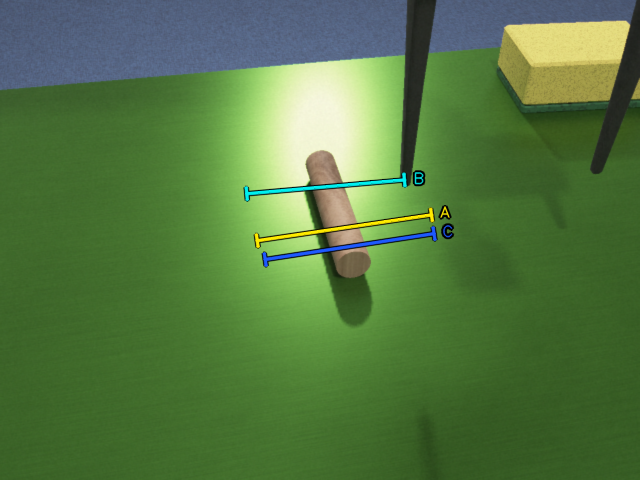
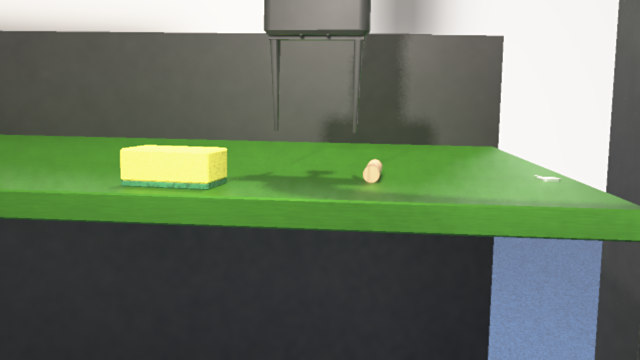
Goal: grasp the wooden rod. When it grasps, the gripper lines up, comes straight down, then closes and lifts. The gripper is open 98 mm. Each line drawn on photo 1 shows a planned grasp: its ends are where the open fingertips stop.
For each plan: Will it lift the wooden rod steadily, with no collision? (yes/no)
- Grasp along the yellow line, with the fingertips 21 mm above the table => no
